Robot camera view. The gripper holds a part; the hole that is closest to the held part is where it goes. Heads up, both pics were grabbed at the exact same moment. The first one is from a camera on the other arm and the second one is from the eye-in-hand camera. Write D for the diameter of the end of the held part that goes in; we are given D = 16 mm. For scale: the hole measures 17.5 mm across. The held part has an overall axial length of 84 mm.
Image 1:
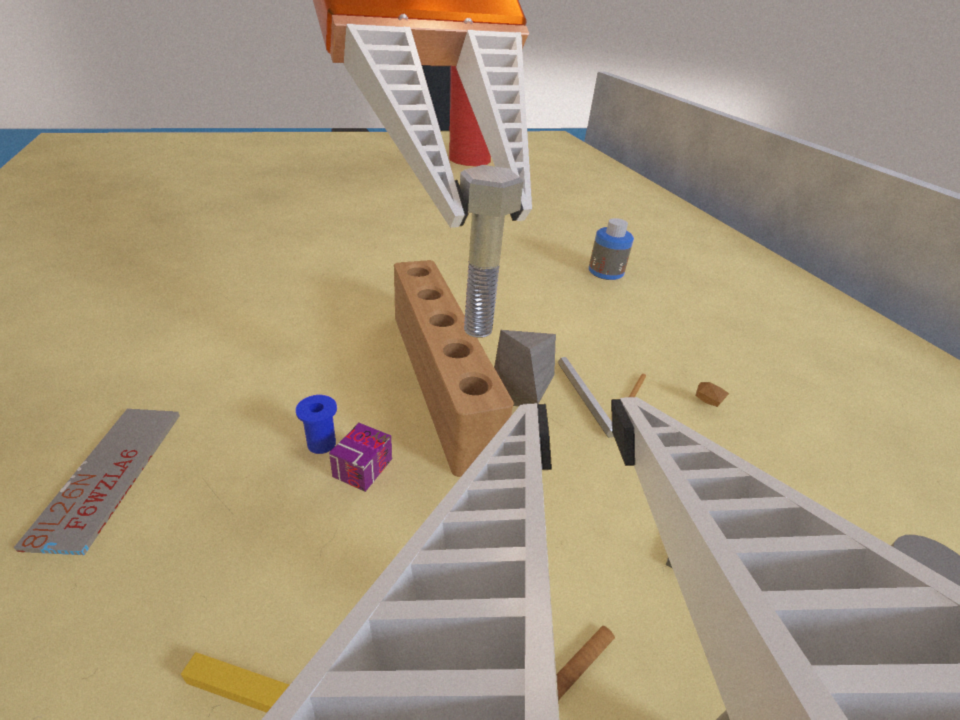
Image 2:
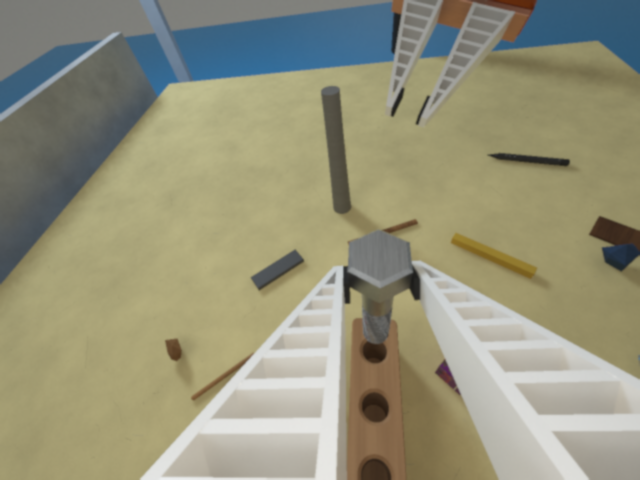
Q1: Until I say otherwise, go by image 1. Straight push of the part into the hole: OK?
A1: Yes. It's lined up and straight, so slide it straight in.
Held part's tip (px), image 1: (478, 330)
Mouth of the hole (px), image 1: (474, 383)
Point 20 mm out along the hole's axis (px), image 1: (476, 355)
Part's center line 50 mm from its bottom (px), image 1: (485, 244)
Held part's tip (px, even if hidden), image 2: (375, 331)
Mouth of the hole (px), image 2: (374, 350)
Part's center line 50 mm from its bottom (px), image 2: (377, 293)
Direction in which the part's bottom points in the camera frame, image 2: [0.13, 0.61, 0.78]
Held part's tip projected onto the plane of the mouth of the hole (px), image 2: (375, 350)
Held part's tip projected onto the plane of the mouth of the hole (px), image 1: (473, 382)
